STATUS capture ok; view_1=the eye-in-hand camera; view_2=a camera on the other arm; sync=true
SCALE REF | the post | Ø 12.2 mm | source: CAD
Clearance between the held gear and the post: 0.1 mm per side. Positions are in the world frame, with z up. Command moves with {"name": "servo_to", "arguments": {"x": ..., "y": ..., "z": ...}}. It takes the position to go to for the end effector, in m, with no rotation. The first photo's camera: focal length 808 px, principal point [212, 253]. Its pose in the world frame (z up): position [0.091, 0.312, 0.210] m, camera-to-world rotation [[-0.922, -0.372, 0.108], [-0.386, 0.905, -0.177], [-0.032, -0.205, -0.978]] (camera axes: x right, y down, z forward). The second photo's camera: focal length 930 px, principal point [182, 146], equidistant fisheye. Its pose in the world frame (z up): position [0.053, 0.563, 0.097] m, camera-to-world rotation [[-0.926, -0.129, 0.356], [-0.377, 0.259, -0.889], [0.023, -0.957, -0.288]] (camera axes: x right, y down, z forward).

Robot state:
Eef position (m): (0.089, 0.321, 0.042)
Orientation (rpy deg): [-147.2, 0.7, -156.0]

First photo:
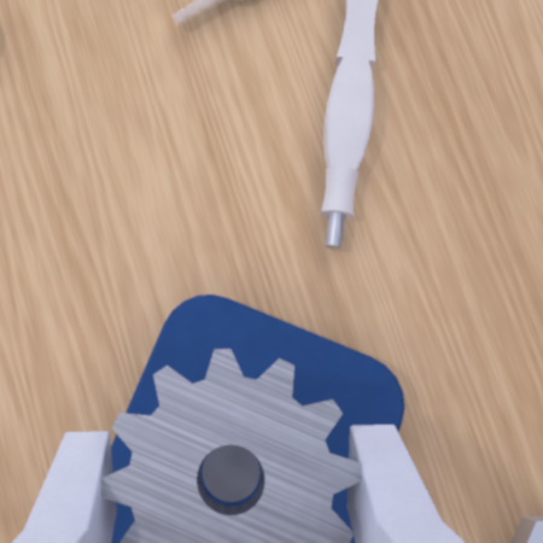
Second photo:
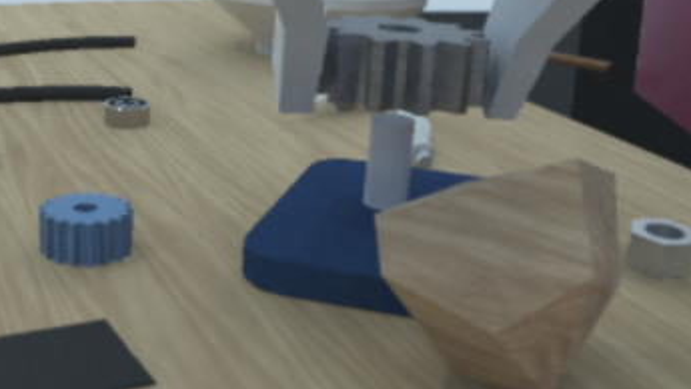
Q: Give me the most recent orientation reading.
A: [-147.2, 0.7, -156.0]
